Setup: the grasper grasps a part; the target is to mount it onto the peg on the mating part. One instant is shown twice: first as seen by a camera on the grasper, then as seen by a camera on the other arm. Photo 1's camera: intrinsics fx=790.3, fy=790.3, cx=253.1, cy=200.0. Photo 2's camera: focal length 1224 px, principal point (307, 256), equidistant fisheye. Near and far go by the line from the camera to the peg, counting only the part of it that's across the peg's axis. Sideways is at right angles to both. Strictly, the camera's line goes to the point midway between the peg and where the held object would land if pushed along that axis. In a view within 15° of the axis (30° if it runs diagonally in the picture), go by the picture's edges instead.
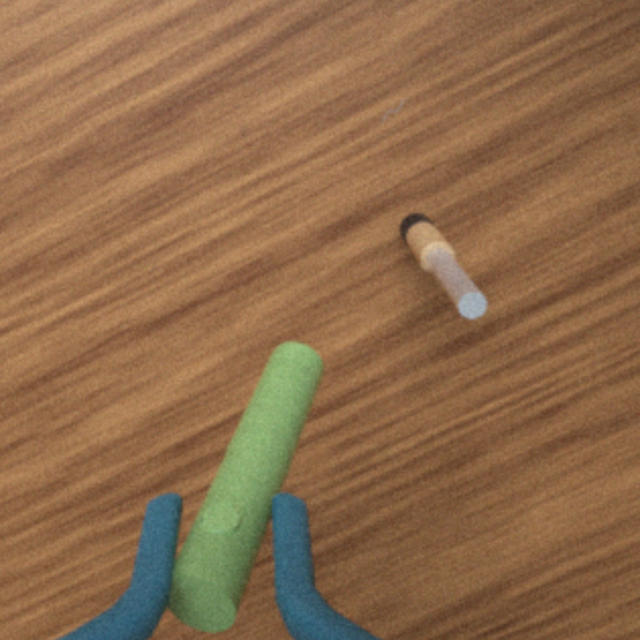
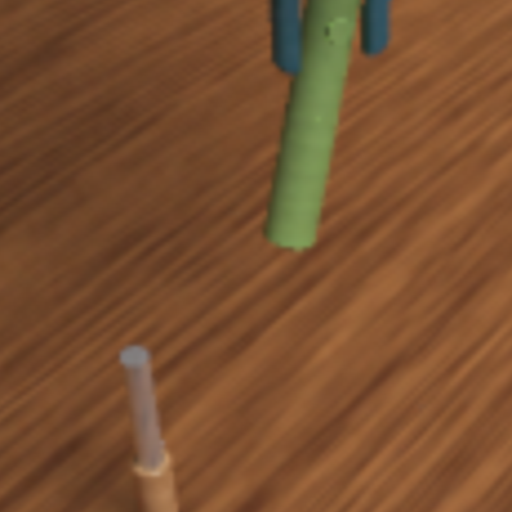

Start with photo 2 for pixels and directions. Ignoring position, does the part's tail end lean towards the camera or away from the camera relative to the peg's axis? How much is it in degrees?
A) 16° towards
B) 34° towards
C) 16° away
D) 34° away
C
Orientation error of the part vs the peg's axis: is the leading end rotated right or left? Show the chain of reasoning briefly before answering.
Leading end at (288, 239)
30 mm back along its center line: (317, 82)
If it were straight, that would be at (284, 100)
The difference has a component of 38.0 px right
At about 5.74 px/mm, that's 38.0 / 5.74 = 6.6 mm
Its tail end leans asin(6.6 / 30) = 13° that way, so its leading end points left
Final answer: left
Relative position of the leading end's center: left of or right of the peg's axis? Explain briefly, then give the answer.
Leading end at (288, 239), peg at (134, 356)
Gap along the axis ≈ 10.6 mm
Pushed straight on, it lands at (289, 282)
Its miss has a component of 161.2 px right
Scale that way ≈ 5.4 px/mm
Offset = 161.2 / 5.4 = 29.9 mm
Final answer: right
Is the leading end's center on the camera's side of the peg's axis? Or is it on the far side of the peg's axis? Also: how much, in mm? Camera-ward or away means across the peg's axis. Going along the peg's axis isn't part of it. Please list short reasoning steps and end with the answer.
Photo 2: leading end at (288, 239), peg at (134, 356)
Photo 1: leading end at (297, 364), peg at (472, 305)
Let g be the gap along the axis, d the offset away from photo 2's camera, and s the offset to the right in photo 2
s ≈ 29.8 mm
In photo 2 it looks 17.0 mm out along the axis: 0.72 g + 0.69 d - 0.06 s = 17.0
In photo 1 it looks -30.7 mm across the axis (right is positive): -0.81 d - 0.58 s = -30.7
Solving: g = 10.2 mm, d = 16.6 mm
Final answer: 16.6 mm to the far side
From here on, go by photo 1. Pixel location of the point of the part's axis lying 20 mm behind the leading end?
(266, 440)
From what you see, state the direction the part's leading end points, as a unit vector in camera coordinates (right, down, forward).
[0.29, -0.41, 0.86]
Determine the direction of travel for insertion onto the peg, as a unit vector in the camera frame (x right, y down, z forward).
[0.00, -0.23, 0.97]
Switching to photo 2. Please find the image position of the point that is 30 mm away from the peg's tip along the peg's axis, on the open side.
(115, 224)
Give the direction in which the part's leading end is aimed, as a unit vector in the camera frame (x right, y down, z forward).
[-0.18, 0.91, 0.37]
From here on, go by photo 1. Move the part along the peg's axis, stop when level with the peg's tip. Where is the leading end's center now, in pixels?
(294, 340)
